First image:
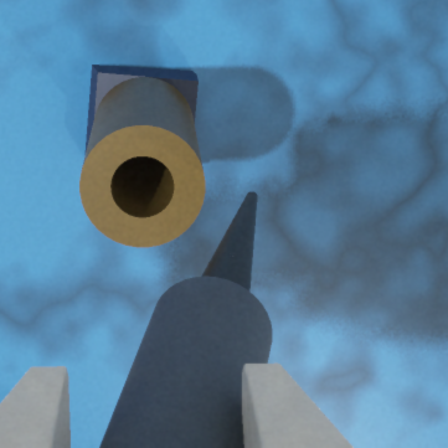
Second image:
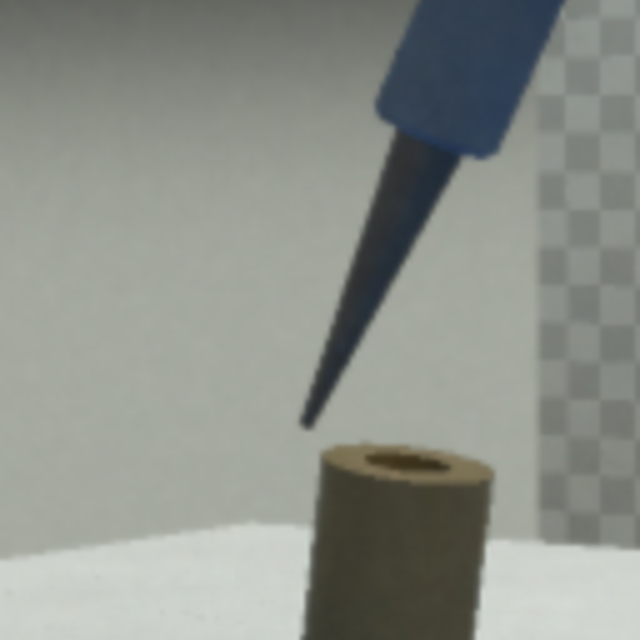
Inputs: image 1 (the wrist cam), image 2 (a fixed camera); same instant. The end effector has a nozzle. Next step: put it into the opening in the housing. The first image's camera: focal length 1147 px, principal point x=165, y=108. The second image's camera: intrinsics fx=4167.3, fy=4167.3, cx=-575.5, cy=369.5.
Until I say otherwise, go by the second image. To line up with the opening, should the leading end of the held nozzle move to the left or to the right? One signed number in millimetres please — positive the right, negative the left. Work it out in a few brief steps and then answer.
Tip at x=305, y=427, opening at x=407, y=463
Gap along the axis ≈ 0.4 mm
Pushed straight in, it lands at x=304, y=430
Its miss has a component of 105.7 px to the left
Scale that way ≈ 9.55 px/mm
Offset = 105.7 / 9.55 = 11.1 mm
Answer: 11.1
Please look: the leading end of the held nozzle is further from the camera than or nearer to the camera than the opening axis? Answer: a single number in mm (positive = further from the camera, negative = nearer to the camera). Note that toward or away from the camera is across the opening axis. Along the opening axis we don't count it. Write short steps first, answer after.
The second image: tip at x=305, y=427, opening at x=407, y=463
The first image: tip at x=252, y=196, opening at x=142, y=187
Let g be the gap along the axis, d the offset away from the second image's camera, and s the offset to the right in the second image
s ≈ -11.1 mm
In the second image it looks 2.6 mm out along the axis: 0.98 g + 0.2 d = 2.6
In the first image it looks 15.7 mm across the axis (right is positive): 0.67 d - 0.74 s = 15.7
Solving: g = 0.4 mm, d = 11.2 mm
Answer: 11.2
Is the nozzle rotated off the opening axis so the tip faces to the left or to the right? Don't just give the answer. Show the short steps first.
Tip at x=305, y=427
30 mm back along its center line: x=415, y=174
If it were straight, that would be at x=335, y=155
The difference has a component of 82.3 px to the right
At about 9.56 px/mm, that's 82.3 / 9.56 = 8.6 mm
Its rear end leans asin(8.6 / 30) = 17° that way, so its tip points to the left
Answer: Left
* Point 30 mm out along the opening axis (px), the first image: x=140, y=251
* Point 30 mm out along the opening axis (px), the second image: x=439, y=183
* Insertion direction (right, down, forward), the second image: [-0.06, 0.98, 0.20]
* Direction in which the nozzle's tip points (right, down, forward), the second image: [-0.34, 0.91, 0.25]
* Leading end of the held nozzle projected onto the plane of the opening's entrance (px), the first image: x=251, y=195
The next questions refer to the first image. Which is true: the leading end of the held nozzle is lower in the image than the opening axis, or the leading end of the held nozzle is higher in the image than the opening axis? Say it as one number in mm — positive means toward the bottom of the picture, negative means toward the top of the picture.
1.3
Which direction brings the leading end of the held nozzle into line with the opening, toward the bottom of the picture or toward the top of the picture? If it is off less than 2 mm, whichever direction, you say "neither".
neither
